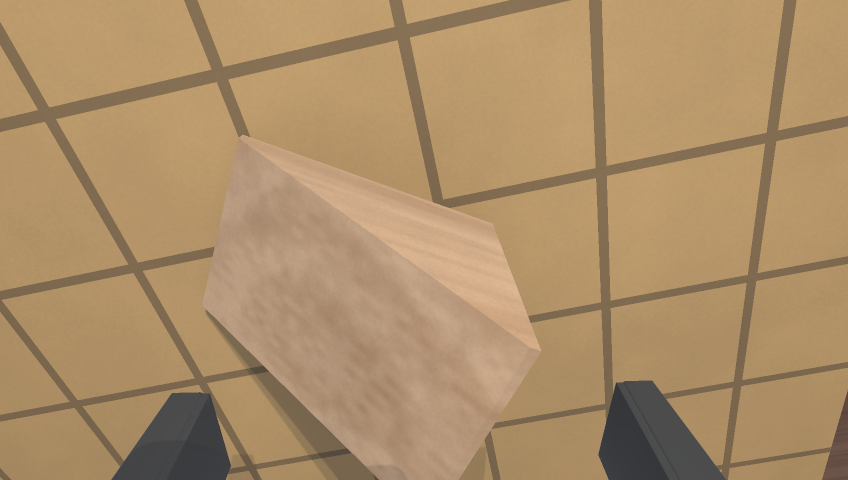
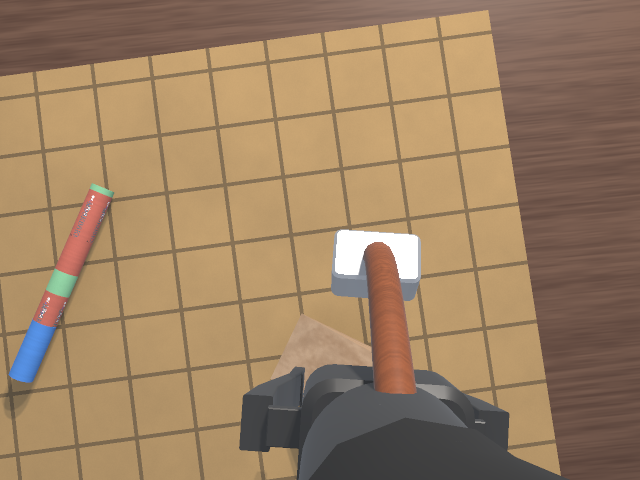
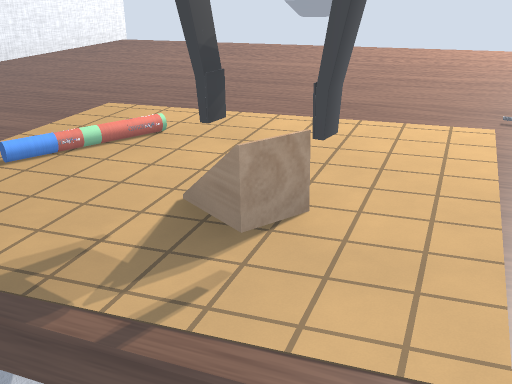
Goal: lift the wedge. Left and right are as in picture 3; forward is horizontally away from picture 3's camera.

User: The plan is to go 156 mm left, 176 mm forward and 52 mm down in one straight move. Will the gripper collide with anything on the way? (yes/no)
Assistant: yes
